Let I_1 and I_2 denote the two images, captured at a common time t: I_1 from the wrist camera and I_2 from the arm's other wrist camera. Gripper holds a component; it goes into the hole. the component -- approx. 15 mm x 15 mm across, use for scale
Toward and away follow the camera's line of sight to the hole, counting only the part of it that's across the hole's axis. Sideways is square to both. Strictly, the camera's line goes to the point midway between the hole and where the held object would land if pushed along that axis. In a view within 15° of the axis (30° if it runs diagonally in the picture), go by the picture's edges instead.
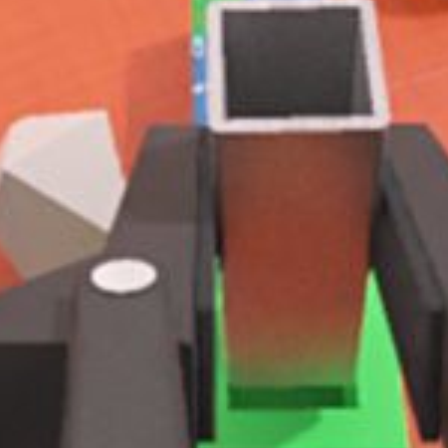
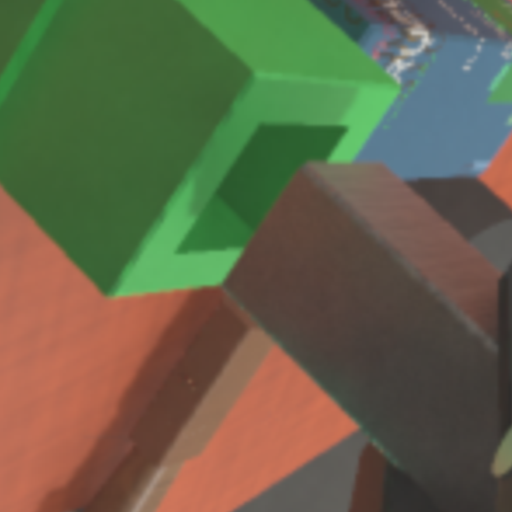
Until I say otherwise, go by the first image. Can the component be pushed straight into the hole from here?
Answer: Yes. It's lined up and straight, so push it straight in.
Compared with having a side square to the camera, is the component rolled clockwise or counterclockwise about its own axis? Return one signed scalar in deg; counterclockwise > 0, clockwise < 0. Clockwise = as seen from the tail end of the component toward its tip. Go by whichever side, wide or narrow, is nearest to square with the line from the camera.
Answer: +4.1
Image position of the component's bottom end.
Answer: (288, 325)
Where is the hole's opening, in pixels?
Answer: (289, 347)
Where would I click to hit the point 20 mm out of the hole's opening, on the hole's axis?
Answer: (291, 262)
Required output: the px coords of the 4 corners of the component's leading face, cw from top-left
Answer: (224, 269), (346, 267), (358, 385), (226, 386)
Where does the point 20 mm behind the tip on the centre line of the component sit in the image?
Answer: (290, 235)
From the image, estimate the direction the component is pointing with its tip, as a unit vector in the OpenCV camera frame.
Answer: [0.06, 0.69, 0.73]
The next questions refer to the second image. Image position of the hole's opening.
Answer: (264, 188)
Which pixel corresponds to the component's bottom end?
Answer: (304, 224)
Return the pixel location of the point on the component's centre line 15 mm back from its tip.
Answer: (412, 329)
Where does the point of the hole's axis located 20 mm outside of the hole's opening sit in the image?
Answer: (407, 326)
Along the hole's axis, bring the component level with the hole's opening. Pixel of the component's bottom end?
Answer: (266, 187)
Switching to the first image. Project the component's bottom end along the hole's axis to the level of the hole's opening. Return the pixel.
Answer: (288, 346)
